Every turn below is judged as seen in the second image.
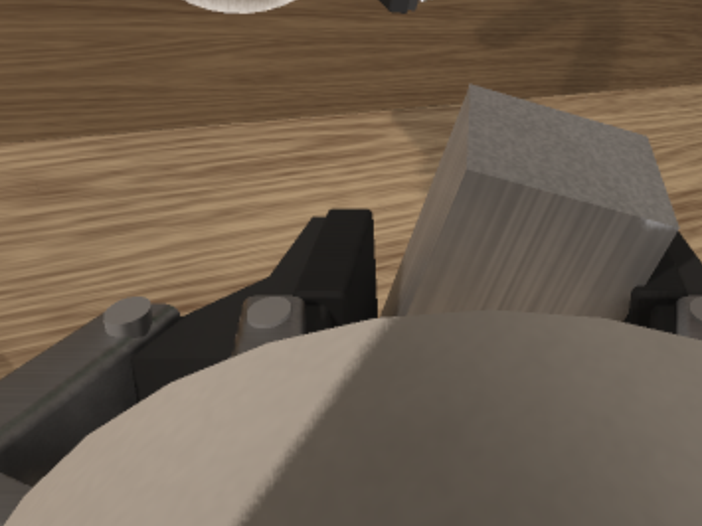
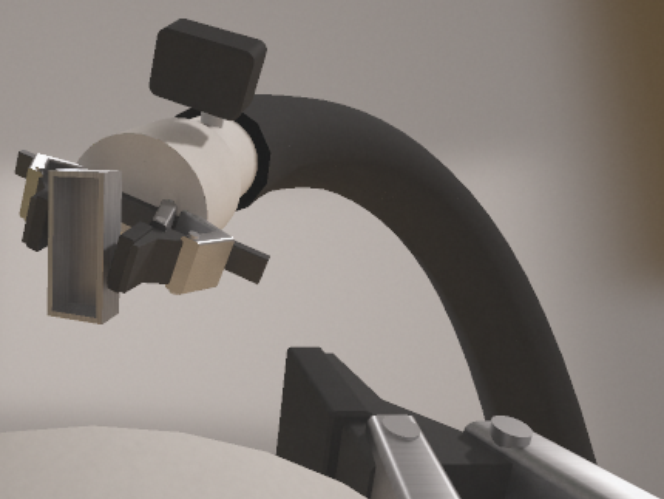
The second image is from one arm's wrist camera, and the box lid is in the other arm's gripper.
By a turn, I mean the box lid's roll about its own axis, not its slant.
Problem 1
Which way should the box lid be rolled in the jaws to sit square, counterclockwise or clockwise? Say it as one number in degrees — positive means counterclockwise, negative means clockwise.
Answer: -19
